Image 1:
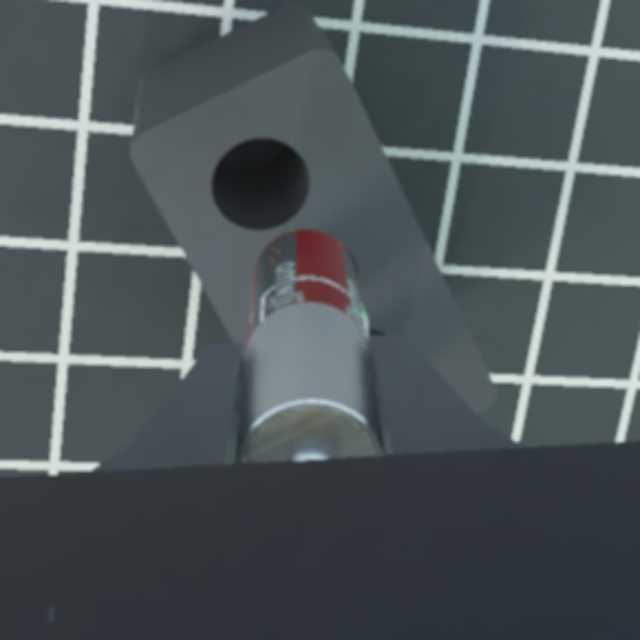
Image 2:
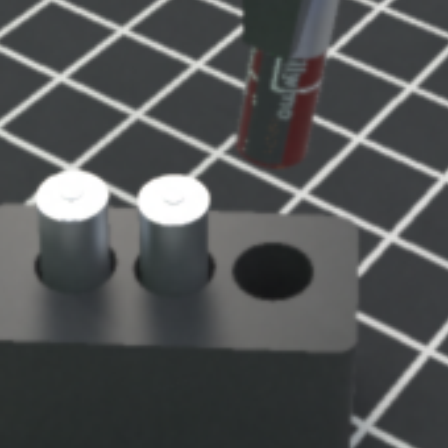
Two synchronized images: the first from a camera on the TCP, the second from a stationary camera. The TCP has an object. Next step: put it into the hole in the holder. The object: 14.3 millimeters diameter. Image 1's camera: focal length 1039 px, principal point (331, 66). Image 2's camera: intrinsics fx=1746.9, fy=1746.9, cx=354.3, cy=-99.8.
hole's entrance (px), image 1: (260, 184)
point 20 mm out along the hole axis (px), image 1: (271, 231)
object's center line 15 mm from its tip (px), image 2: (282, 85)
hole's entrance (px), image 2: (273, 271)
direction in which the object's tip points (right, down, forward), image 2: [-0.18, 0.86, 0.48]
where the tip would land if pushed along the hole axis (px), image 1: (278, 182)
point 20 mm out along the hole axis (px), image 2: (275, 199)
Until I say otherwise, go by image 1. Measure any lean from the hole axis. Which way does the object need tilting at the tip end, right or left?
Left
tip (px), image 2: (270, 147)
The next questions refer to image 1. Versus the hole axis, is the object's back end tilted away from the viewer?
no
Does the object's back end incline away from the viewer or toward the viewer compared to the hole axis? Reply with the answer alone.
toward
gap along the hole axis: 36.5 mm
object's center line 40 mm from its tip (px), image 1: (309, 419)
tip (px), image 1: (304, 277)
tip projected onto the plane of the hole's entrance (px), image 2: (267, 280)
